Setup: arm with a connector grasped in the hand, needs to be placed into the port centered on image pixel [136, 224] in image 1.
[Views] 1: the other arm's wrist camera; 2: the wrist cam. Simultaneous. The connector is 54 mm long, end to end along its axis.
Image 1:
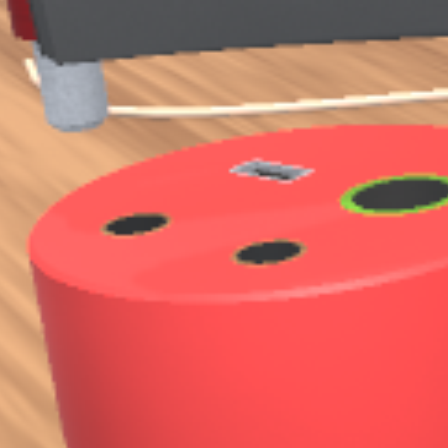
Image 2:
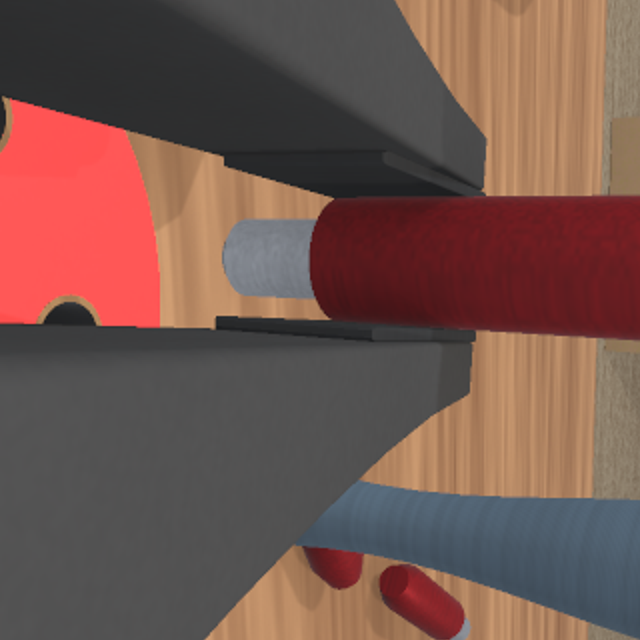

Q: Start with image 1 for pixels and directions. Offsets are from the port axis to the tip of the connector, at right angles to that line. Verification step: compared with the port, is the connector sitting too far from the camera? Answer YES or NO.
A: NO

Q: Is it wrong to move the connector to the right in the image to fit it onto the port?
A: No

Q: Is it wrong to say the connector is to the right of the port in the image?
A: Yes

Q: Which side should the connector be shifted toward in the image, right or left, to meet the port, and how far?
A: Right, 5.6 mm
